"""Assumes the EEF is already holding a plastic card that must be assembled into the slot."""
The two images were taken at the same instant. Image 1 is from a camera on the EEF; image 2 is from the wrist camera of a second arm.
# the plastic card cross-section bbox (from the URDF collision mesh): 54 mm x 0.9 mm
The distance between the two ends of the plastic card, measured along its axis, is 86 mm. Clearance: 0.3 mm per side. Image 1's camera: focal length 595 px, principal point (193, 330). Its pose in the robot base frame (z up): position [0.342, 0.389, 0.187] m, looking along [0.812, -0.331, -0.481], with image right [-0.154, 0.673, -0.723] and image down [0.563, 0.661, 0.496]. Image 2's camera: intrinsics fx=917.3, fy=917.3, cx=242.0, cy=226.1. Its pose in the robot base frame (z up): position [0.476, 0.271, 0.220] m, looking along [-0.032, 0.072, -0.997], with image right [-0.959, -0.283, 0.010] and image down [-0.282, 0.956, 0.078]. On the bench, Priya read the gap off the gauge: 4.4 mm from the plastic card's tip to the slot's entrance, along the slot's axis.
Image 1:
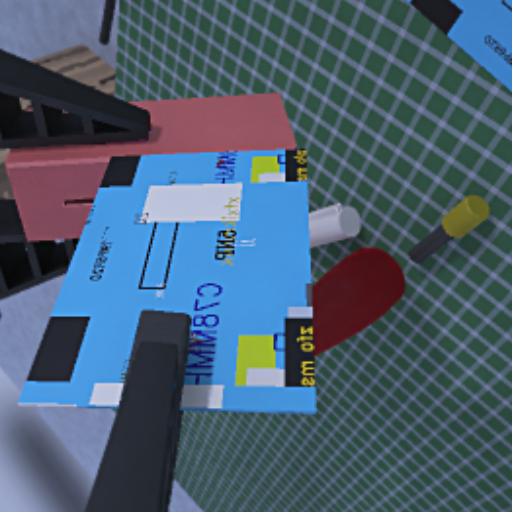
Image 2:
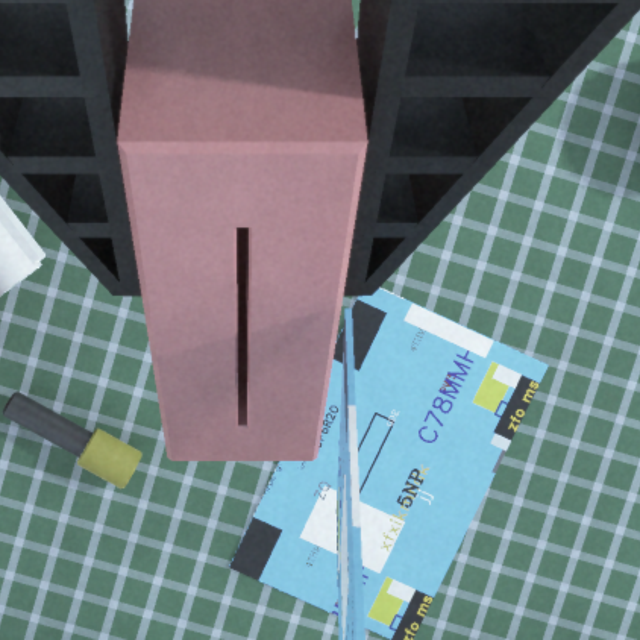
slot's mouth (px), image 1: (154, 197)
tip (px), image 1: (206, 153)
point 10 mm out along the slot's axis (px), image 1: (153, 216)
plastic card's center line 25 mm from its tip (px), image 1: (196, 207)
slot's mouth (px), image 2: (242, 344)
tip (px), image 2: (342, 421)
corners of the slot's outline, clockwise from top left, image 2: (236, 233), (248, 233), (247, 425), (238, 425)
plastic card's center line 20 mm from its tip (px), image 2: (346, 544)
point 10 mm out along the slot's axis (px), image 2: (242, 408)
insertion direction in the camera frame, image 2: [0.00, -0.79, 0.61]
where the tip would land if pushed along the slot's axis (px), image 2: (341, 396)
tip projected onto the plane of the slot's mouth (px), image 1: (205, 146)

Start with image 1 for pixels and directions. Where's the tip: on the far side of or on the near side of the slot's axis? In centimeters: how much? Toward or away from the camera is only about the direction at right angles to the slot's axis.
1.6 cm to the near side

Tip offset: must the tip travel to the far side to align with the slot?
yes

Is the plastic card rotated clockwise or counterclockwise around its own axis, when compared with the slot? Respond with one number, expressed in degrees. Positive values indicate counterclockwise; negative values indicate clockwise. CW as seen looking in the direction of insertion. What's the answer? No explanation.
3

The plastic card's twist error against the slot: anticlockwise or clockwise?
The twist error is anticlockwise.

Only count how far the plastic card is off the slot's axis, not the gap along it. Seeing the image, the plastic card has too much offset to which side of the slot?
The right

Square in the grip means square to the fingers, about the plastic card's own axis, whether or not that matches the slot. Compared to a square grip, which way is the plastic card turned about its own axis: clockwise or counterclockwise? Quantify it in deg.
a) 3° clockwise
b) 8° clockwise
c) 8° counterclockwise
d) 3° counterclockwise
c

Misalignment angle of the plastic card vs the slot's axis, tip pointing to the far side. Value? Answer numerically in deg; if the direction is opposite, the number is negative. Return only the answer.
-3

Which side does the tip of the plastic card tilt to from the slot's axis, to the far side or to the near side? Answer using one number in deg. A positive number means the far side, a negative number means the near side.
-3

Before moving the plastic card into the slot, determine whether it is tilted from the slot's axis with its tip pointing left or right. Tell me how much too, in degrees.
8° right
